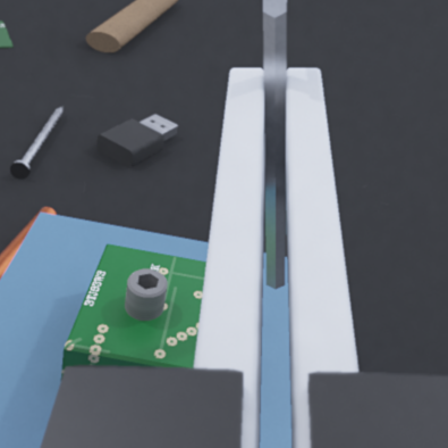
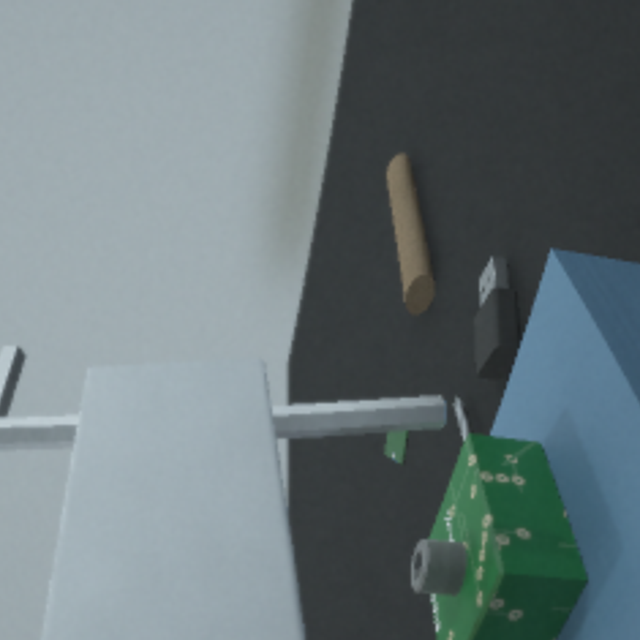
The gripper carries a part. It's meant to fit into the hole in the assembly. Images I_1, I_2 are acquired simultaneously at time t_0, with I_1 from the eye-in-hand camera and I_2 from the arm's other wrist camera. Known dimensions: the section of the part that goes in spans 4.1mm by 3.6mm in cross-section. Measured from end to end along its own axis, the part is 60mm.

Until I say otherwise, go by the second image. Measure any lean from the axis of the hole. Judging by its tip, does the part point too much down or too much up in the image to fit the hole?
up
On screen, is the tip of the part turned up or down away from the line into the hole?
up
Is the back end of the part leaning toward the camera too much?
No
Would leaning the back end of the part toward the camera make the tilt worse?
No
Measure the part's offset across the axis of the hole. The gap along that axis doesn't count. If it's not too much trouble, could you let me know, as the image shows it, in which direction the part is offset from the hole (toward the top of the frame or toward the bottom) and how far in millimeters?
Toward the top of the frame, 20.6 mm
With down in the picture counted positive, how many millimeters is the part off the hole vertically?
-20.6 mm
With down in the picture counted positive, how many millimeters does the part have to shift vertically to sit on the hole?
20.6 mm
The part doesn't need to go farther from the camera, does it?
Yes, it does.
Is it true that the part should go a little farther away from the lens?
Yes
